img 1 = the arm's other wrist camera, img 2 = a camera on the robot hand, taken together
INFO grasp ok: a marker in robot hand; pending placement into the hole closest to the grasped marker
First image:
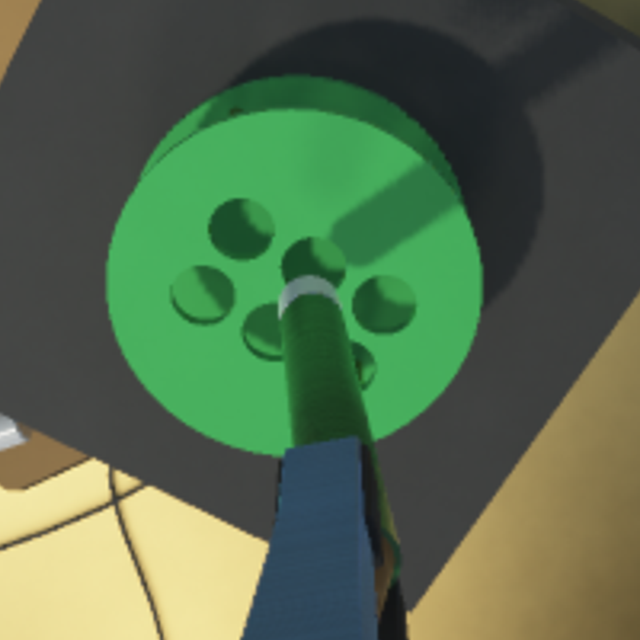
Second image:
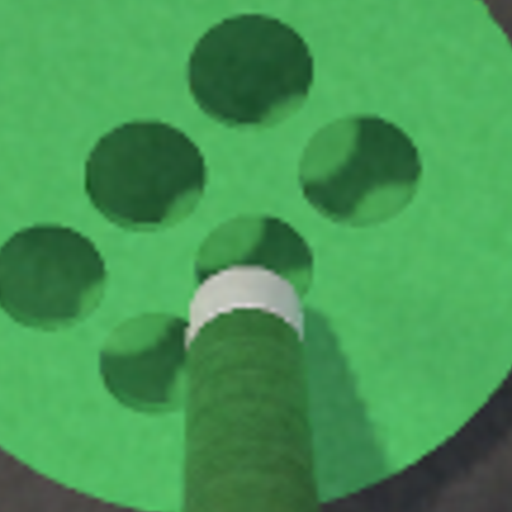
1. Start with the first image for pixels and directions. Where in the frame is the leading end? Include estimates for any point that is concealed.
(308, 303)
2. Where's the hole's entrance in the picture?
(313, 267)
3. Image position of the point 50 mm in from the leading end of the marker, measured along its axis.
(321, 380)
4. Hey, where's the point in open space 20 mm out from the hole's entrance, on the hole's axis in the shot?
(312, 295)
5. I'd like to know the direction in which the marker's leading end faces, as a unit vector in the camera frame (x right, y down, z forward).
[-0.07, -0.26, 0.96]
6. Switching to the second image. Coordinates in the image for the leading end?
(245, 313)
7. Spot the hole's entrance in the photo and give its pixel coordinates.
(254, 269)
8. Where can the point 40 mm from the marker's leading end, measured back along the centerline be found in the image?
(248, 454)
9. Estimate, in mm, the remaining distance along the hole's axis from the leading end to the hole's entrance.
22.8 mm
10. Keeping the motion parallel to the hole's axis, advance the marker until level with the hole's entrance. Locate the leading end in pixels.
(249, 262)
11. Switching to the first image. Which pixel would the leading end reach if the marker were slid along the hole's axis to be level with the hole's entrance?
(310, 271)
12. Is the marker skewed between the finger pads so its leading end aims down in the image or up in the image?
down
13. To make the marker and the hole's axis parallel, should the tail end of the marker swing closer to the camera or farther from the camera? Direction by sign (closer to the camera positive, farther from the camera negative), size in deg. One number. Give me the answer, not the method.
-4
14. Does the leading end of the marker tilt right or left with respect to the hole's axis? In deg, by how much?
left, 4 degrees
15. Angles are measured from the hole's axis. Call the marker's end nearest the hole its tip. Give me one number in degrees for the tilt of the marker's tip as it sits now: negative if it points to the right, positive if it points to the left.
+4°
